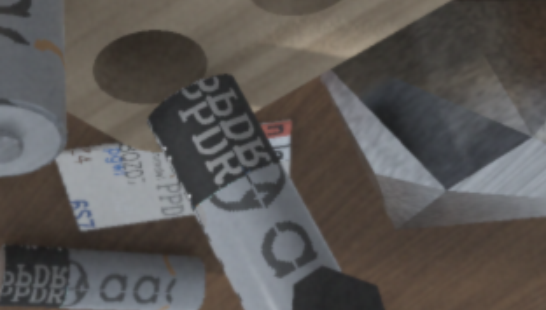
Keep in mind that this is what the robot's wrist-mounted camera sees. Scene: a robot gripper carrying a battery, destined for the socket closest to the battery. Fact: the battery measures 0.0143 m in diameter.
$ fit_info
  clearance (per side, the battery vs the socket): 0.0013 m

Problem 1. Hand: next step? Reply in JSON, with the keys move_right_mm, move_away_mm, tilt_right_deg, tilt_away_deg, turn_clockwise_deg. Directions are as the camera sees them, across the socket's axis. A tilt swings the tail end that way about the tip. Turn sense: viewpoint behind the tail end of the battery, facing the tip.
{"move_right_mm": -5.2, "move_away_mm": -0.9, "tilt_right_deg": -20, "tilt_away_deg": -22, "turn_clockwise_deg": 0}
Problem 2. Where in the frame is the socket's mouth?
(150, 68)
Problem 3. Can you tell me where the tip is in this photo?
(189, 97)
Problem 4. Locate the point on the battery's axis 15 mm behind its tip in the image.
(238, 187)
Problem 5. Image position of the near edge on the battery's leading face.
(195, 80)
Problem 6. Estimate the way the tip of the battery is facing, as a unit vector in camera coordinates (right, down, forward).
[-0.48, -0.85, 0.23]
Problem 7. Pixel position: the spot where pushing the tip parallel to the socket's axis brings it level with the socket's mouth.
(185, 68)
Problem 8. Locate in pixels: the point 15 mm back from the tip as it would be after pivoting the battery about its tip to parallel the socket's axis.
(201, 184)
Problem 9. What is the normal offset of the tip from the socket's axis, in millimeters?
5
